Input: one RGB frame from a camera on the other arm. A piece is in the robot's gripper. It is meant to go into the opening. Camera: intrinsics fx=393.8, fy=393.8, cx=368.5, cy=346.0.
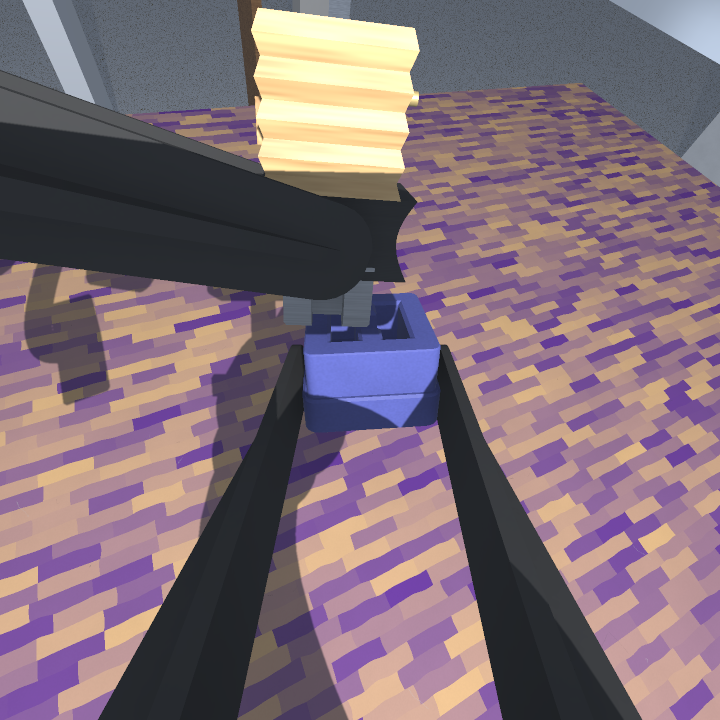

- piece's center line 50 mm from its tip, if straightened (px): (313, 93)
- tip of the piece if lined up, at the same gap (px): (367, 296)
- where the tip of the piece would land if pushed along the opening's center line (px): (328, 331)
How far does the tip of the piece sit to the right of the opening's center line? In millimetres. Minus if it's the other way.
-11.7
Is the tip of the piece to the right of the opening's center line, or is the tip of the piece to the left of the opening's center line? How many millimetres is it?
left, 11.7 mm
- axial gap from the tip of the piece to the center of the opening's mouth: 7.4 mm
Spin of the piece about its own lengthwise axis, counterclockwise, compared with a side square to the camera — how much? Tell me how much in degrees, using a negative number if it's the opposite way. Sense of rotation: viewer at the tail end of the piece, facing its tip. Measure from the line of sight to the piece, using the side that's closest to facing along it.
+1.2
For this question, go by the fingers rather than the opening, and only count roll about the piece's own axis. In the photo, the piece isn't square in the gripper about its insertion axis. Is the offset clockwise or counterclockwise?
Clockwise
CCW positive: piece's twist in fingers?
-21.0°
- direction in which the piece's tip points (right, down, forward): [-0.09, 0.85, 0.52]
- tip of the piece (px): (326, 308)
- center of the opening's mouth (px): (367, 319)
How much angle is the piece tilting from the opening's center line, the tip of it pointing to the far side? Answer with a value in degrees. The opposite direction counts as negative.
-0.1
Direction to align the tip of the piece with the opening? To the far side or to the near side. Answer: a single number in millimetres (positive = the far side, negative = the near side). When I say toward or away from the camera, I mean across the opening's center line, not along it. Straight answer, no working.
+6.7
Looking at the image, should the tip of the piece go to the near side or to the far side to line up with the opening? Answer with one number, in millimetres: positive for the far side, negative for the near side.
+6.7
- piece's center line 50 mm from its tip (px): (334, 94)
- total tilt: 4.9°
